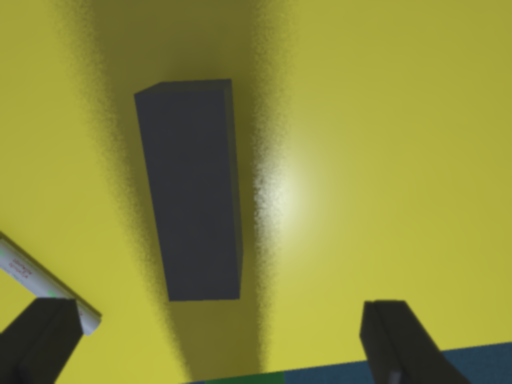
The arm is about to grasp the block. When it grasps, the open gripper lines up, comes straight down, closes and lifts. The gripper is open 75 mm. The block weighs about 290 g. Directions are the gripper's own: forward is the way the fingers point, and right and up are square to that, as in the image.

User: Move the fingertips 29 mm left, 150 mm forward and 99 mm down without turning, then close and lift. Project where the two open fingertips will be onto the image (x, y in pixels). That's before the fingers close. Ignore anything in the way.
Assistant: (156, 279) and (255, 279)

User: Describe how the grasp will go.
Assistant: The fingers miss it, and close on air.
